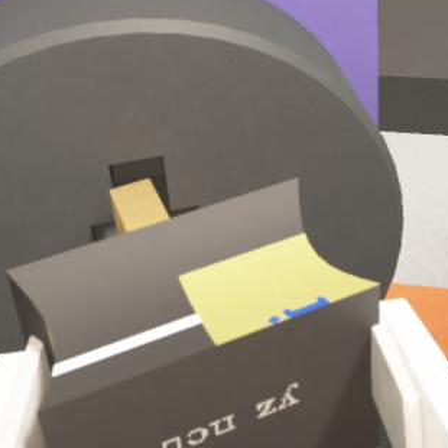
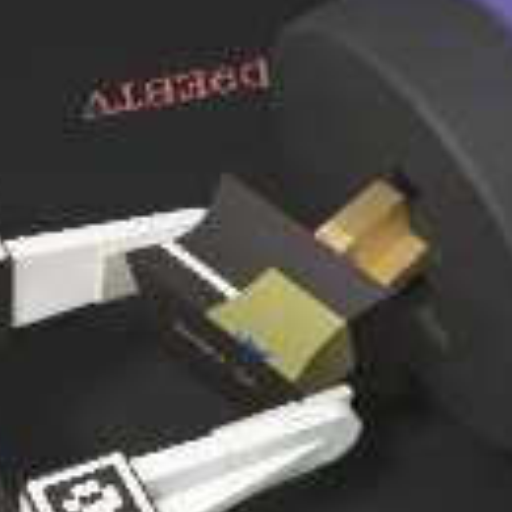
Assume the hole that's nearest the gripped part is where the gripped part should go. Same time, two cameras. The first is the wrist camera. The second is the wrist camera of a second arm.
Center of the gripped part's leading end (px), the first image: (135, 220)
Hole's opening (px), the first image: (143, 205)
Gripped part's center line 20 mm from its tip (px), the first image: (168, 296)
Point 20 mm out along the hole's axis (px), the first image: (154, 281)
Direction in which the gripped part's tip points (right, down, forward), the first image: [-0.38, -0.41, 0.83]
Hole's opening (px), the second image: (410, 210)
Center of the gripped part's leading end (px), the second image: (396, 214)
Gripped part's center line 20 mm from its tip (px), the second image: (326, 275)
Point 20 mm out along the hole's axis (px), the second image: (328, 259)
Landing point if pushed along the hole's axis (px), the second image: (405, 208)
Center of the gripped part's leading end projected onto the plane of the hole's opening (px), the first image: (133, 212)

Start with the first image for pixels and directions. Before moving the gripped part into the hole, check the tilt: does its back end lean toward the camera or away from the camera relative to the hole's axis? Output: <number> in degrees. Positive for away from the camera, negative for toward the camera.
+1

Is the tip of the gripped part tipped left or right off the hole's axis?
Left

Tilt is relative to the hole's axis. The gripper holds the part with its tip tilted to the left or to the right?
The tip is tilted to the left.

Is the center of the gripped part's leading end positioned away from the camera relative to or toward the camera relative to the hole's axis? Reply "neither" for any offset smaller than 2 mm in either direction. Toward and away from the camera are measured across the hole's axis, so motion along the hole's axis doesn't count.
neither

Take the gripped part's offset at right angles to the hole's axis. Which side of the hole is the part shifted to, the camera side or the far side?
The far side, 1.3 mm.

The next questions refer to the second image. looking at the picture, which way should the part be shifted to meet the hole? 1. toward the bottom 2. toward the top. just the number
1

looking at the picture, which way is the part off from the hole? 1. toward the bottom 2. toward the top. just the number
2

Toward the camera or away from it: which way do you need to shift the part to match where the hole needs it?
Toward

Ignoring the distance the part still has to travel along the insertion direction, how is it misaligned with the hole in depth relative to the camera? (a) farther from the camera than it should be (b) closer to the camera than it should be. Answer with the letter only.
a
